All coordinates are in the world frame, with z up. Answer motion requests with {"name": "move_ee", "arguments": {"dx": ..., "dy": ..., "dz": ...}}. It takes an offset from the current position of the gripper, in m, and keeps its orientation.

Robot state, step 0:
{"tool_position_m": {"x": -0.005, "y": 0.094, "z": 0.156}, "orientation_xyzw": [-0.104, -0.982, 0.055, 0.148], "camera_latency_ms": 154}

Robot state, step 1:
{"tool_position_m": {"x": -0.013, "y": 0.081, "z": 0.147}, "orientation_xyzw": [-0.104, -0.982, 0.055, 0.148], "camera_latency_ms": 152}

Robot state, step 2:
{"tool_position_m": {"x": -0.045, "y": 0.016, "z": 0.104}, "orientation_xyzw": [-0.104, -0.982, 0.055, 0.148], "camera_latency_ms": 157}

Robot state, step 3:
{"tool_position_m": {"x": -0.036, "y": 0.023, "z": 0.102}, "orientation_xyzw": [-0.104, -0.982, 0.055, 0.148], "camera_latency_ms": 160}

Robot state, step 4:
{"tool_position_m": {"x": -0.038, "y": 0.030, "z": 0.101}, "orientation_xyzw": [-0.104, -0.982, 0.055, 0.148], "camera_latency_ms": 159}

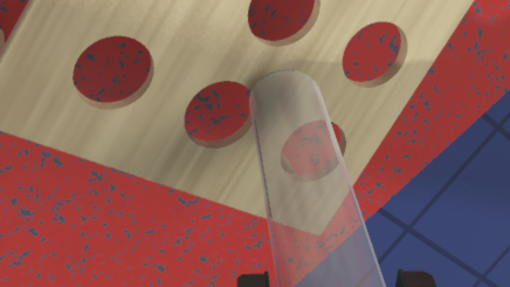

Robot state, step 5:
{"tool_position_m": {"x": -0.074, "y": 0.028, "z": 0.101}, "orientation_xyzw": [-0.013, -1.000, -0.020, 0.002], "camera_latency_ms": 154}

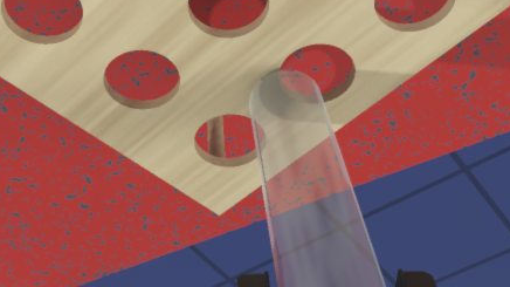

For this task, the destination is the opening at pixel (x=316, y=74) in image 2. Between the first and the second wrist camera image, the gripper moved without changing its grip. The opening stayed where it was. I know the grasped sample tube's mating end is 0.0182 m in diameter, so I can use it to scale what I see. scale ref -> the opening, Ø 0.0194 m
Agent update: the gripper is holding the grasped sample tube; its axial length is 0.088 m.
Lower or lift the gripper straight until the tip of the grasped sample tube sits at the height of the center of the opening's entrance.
{"name": "move_ee", "arguments": {"dx": 0.000, "dy": 0.000, "dz": -0.003}}
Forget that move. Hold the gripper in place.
{"name": "move_ee", "arguments": {"dx": 0.000, "dy": 0.000, "dz": 0.000}}
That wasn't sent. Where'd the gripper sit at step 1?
{"x": -0.013, "y": 0.081, "z": 0.147}
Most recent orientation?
[-0.013, -1.000, -0.020, 0.002]
